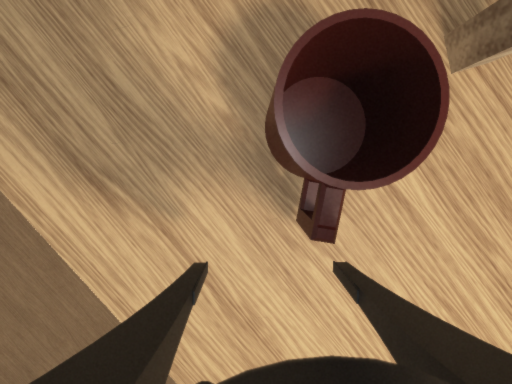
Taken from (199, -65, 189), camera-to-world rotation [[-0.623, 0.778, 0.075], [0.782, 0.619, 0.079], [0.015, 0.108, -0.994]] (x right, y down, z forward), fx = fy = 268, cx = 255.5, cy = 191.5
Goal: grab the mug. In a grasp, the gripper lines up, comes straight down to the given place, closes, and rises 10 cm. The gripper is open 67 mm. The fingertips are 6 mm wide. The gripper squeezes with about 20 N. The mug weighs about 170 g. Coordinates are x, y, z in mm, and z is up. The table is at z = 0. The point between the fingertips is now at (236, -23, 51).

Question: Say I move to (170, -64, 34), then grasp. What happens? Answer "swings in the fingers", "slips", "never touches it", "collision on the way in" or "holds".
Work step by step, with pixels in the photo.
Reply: Open fingertips: (225, 124) and (343, 124)
Their height above the table: 34 mm
Way in: clear.
The fingers overlap it by 44 mm from their tips.
Width at the pads: 3 mm
Once gripped, the pads press on it head-on.
Weight: about 170 g
Center of mass: (328, 130), 33 mm horizontally from the middle of where it's gripped
The pads can hold that.
Answer: holds
